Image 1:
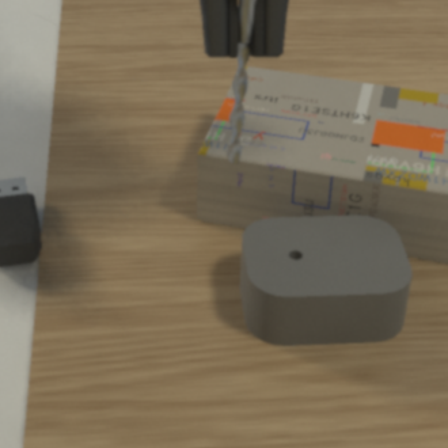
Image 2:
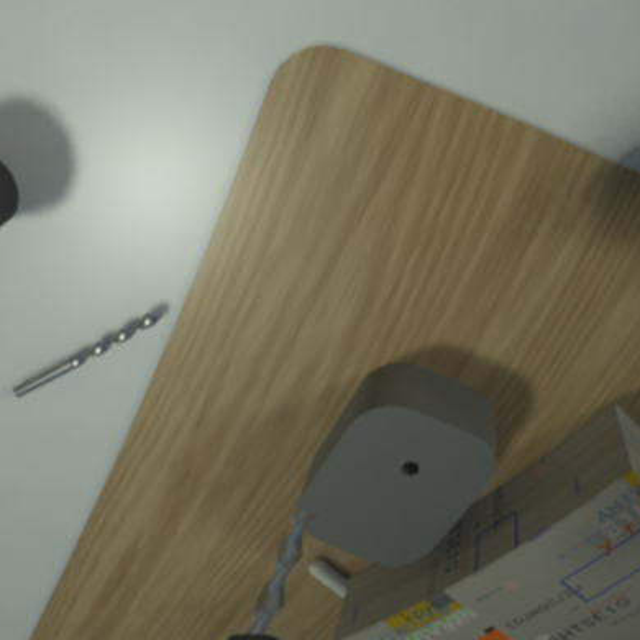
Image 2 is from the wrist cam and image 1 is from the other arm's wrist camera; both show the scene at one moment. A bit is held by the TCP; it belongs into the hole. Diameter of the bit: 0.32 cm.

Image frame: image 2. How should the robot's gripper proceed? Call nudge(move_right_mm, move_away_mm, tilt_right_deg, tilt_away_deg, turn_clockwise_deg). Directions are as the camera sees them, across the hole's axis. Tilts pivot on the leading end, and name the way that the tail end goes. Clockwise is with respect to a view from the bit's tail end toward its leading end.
nudge(14.9, 25.9, 1, -2, 0)
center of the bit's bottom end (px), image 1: [233, 160]
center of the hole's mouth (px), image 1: [295, 255]
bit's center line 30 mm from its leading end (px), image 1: [244, 32]
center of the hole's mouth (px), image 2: [410, 468]
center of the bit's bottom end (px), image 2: [304, 514]
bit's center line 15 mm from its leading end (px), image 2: [272, 598]
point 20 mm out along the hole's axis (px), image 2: [399, 537]
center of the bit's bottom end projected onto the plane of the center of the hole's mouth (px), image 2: [354, 351]
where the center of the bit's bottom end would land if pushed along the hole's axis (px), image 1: [226, 318]
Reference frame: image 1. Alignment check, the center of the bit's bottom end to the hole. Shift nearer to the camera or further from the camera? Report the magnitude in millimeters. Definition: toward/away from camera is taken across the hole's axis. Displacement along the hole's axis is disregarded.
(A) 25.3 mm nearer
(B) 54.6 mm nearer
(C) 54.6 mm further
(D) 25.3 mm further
D
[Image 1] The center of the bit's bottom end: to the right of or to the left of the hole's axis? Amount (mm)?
left, 15.8 mm
